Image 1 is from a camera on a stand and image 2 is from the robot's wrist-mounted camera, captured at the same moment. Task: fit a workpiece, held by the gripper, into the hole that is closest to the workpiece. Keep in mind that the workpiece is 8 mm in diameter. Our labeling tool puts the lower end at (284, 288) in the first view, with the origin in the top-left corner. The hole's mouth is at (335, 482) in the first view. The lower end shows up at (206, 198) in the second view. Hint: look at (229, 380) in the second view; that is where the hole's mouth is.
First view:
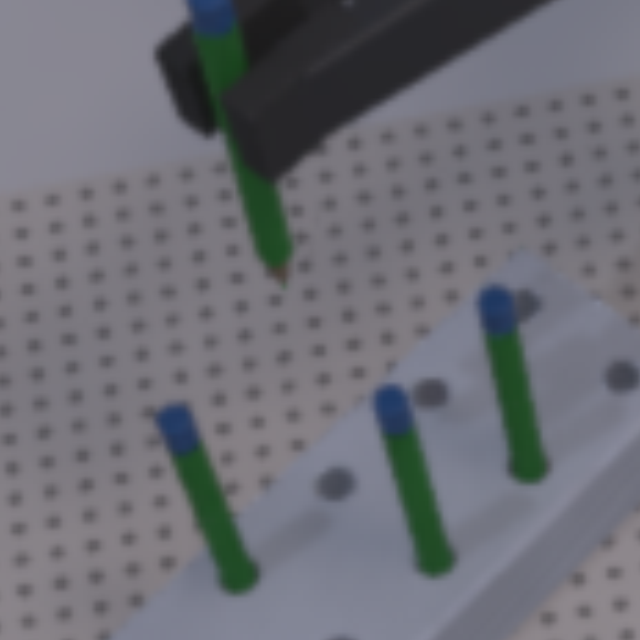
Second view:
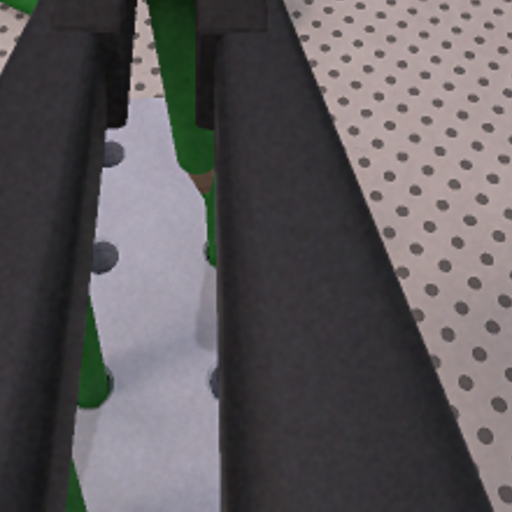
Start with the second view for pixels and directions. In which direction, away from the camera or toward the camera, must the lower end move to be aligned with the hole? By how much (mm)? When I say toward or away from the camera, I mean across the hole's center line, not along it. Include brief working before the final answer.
The second view: lower end at (206, 198), hole at (229, 380)
The first view: lower end at (284, 288), hole at (335, 482)
Let g be the gap along the axis, d the offset away from the second view's camera, and s the offset to the right in the second view
s ≈ -2.5 mm
In the second view it looks 29.1 mm out along the axis: 0.43 g + 0.9 d + 0.01 s = 29.1
In the first view it looks 40.3 mm out along the axis: 0.58 g - 0.43 d + 0.69 s = 40.3
Solving: g = 71.2 mm, d = -1.7 mm
Answer: away, 1.7 mm

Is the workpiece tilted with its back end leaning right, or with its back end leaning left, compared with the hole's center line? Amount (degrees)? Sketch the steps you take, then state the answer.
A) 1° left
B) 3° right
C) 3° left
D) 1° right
Lower end at (206, 198)
30 mm back along its center line: (187, 89)
If it were straight, that would be at (198, 89)
The difference has a component of 11.0 px left
At about 5.96 px/mm, that's 11.0 / 5.96 = 1.8 mm
Its back end leans asin(1.8 / 30) = 3° that way, so its lower end points right
Answer: C
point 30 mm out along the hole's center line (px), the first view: (309, 405)
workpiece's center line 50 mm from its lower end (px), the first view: (242, 130)
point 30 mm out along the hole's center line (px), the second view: (225, 309)
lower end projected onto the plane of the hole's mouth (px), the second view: (219, 388)
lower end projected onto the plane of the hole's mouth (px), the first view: (347, 482)
